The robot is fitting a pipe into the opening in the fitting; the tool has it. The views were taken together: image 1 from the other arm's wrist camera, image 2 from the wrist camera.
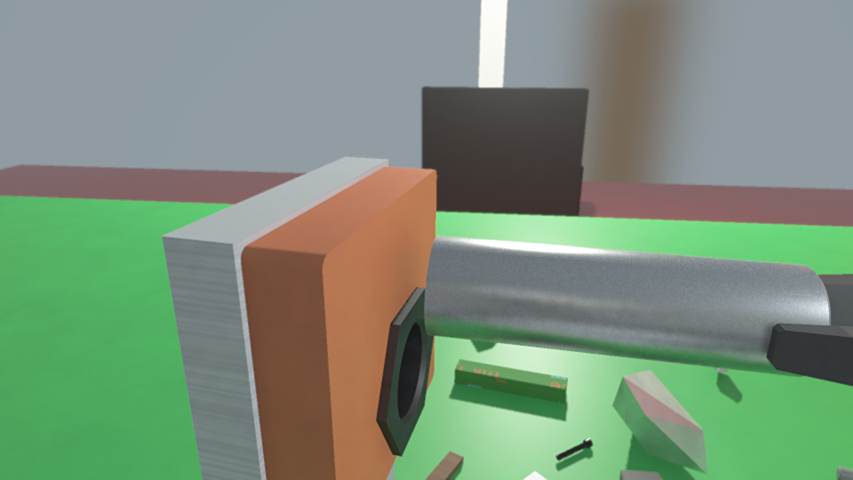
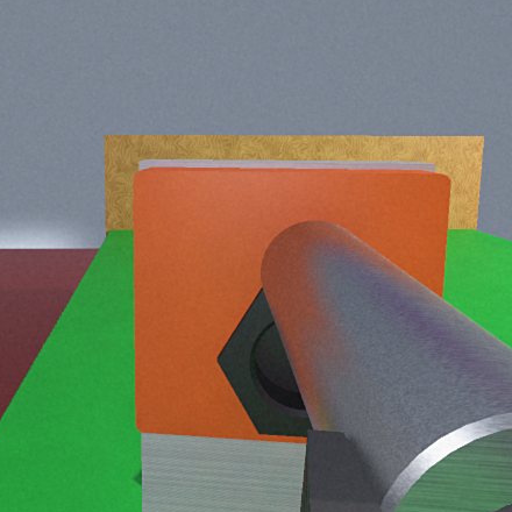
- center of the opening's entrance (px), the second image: (305, 365)
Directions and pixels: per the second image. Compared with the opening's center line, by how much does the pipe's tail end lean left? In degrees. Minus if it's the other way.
-4
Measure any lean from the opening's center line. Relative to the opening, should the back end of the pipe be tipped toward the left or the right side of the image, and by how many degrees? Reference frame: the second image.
Toward the left side, 4 degrees
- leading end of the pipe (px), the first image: (434, 285)
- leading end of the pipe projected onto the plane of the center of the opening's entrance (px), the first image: (414, 282)
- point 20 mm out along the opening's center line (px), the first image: (461, 377)
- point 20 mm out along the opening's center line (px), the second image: (311, 390)
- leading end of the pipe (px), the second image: (313, 272)
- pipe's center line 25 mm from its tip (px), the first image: (498, 291)
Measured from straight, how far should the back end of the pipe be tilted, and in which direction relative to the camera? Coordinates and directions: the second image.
2°, toward the camera
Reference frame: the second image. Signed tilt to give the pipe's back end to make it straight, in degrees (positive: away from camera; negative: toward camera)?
-2°
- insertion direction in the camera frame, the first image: [-0.96, -0.09, 0.25]
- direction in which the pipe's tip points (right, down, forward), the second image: [0.04, -0.15, 0.99]
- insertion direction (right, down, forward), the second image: [0.11, -0.14, 0.98]
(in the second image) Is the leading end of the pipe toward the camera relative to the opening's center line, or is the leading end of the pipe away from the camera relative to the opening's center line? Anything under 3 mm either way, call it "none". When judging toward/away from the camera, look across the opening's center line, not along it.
toward
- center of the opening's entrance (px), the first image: (413, 370)
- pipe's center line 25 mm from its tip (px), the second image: (330, 294)
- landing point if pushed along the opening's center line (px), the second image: (311, 267)
